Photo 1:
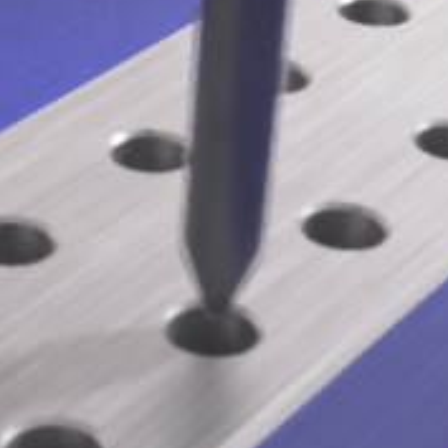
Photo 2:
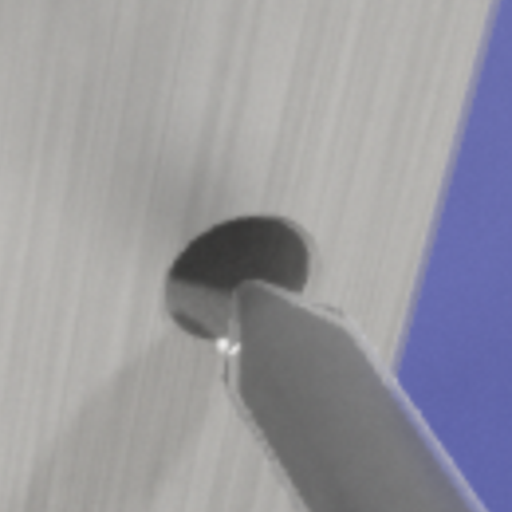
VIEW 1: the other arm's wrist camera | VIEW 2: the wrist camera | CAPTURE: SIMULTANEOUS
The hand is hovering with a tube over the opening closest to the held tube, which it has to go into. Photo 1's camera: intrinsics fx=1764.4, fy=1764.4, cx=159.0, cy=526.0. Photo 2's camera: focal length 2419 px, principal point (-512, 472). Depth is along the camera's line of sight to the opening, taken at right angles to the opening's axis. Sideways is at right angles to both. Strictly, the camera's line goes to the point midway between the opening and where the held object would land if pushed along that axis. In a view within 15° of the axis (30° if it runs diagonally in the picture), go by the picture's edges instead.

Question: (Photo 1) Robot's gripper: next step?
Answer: It's lined up and straight, so slide it straight in.
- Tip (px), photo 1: (215, 315)
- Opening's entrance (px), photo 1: (212, 327)
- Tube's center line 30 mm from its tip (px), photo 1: (239, 57)
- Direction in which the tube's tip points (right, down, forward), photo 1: [-0.06, 0.75, 0.66]
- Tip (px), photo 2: (248, 293)
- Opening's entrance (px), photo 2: (240, 285)
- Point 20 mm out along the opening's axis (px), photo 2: (349, 458)
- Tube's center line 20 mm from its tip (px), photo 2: (362, 471)
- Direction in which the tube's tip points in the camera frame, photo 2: [-0.10, -0.61, 0.79]
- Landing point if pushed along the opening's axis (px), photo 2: (241, 281)
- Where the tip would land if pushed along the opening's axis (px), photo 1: (214, 326)
